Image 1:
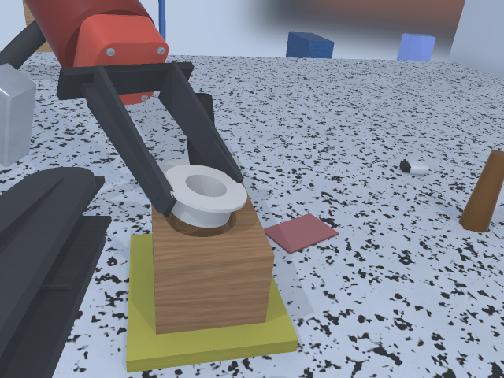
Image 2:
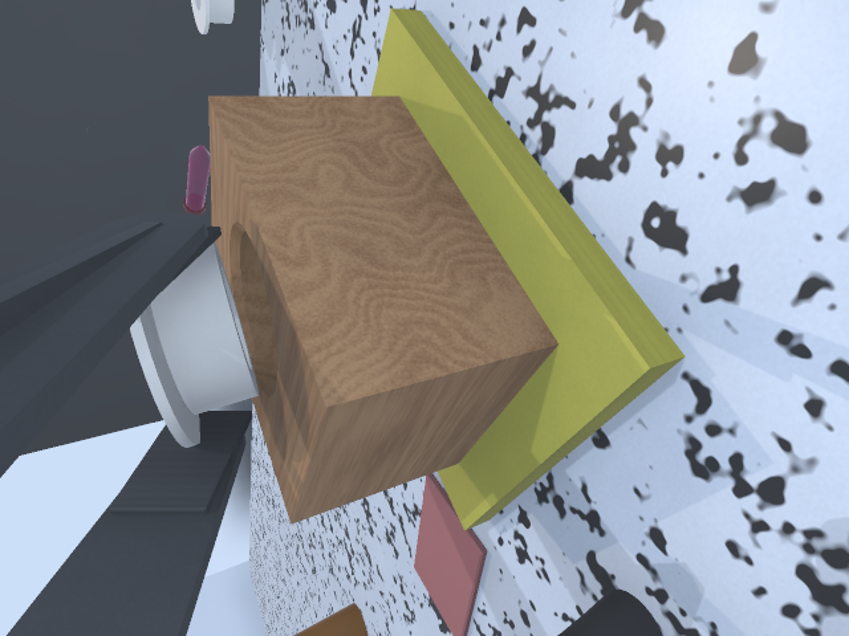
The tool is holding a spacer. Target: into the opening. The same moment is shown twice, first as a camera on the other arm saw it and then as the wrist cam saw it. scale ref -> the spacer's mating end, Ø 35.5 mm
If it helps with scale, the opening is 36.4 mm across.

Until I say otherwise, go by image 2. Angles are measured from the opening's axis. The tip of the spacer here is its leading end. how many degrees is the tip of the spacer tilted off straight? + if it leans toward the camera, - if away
+10.9°

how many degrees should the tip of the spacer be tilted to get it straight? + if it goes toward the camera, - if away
-10.9°

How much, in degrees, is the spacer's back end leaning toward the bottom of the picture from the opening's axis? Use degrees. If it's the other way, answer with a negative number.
4.5

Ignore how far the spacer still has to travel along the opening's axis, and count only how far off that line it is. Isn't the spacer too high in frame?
No

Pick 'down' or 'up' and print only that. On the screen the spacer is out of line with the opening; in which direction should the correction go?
up

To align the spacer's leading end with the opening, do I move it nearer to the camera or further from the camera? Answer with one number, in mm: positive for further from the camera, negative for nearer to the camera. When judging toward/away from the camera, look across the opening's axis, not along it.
2

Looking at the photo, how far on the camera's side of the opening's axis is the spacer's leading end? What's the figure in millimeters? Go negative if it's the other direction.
2
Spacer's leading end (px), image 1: x=199, y=209
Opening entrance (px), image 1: x=201, y=216
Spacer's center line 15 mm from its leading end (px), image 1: x=205, y=187
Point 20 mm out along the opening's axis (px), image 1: x=202, y=186
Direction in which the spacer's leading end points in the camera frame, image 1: [-0.29, 0.84, 0.45]
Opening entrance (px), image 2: x=251, y=311
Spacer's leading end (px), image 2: x=236, y=319
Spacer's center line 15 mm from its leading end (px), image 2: x=165, y=337
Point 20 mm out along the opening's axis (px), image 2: x=155, y=327
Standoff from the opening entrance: 4 mm
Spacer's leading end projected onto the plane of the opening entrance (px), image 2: x=254, y=315
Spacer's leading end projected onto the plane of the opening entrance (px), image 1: x=199, y=215
